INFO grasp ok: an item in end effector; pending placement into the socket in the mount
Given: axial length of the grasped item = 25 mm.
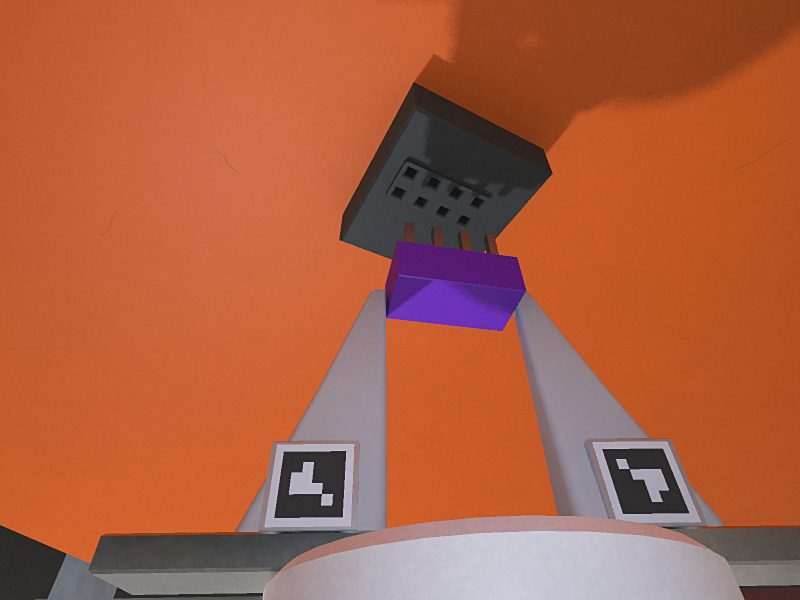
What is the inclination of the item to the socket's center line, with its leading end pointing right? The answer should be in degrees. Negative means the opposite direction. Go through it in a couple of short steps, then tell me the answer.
Leading end at x=445, y=241
20 mm back along its center line: x=452, y=292
If it were straight, that would be at x=450, y=291
The difference has a component of 1.9 px right
At about 3.79 px/mm, that's 1.9 / 3.79 = 0.5 mm
Its back end leans asin(0.5 / 20) = 1° that way, so its leading end points left
Answer: -1
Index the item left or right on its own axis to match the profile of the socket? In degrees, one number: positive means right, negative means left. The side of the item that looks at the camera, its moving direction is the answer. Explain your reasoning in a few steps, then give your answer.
Across its leading end, its midline runs from x=401, y=235 to x=488, y=247
Matched to the socket, that would run from x=405, y=226 to x=482, y=256
So it's rolled about 15° left
Answer: +15
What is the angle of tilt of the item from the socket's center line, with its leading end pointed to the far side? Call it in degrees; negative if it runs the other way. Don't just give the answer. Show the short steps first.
If it were straight, the item would be seen about 42° from end-on
It's seen about 42° from end-on
Its back end leans 42 - 42 = 0°
Answer: 0
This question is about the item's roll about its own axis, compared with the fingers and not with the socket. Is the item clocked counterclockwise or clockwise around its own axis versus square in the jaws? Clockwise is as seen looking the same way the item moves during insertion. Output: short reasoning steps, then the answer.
Across its leading end, its midline runs from x=401, y=235 to x=488, y=247
Square in the fingers, that would run from x=400, y=241 to x=490, y=241
So it's rolled about 10° clockwise
Answer: clockwise
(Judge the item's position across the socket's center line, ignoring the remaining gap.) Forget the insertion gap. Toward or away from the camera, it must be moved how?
Toward the camera
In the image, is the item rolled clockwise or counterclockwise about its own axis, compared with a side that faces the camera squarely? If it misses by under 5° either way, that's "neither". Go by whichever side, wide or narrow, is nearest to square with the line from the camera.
clockwise
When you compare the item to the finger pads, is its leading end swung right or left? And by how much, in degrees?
0°
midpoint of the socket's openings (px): x=438, y=198
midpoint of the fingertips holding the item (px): x=448, y=293
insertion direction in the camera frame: [0.01, -0.73, 0.68]
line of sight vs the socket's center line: 37°
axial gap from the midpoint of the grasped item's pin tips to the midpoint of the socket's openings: 17.5 mm
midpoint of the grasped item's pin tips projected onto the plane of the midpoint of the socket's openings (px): x=442, y=205
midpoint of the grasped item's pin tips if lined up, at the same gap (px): x=441, y=234
